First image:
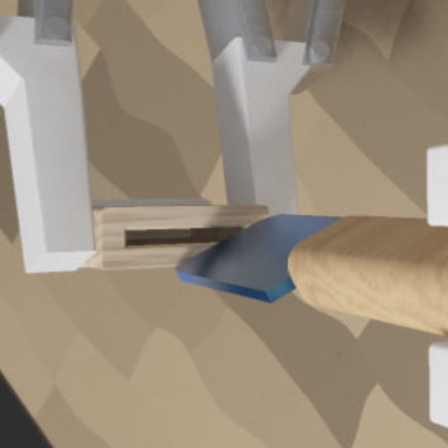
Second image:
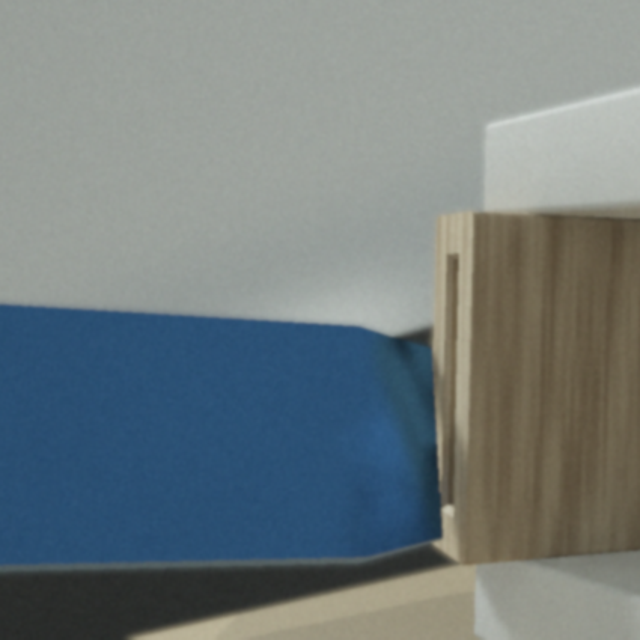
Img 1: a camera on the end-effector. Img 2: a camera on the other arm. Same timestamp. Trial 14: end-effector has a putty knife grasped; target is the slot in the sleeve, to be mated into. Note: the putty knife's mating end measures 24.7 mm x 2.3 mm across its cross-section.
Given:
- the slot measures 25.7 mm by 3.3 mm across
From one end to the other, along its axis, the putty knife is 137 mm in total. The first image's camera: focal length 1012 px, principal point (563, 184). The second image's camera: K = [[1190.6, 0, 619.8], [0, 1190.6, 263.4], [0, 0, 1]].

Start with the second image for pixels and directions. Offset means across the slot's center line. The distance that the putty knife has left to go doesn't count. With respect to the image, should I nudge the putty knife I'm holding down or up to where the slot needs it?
up
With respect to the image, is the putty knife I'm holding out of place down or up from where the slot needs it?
down
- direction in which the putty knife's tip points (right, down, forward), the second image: [0.90, 0.08, 0.42]
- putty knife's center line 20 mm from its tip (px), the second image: (237, 437)
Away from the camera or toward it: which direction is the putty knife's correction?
Toward the camera.
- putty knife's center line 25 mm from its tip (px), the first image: (259, 250)
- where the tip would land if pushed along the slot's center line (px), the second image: (442, 441)
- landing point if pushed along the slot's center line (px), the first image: (218, 244)
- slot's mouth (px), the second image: (449, 383)
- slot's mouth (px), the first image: (189, 236)
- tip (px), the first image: (220, 244)
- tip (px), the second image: (435, 441)
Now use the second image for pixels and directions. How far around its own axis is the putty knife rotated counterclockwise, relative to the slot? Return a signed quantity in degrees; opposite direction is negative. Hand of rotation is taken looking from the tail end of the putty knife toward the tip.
27.2
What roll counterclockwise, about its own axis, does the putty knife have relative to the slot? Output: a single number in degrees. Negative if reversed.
27.2
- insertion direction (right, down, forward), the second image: [0.90, 0.02, 0.43]
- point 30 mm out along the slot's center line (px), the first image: (244, 240)
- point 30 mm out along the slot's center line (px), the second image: (136, 389)
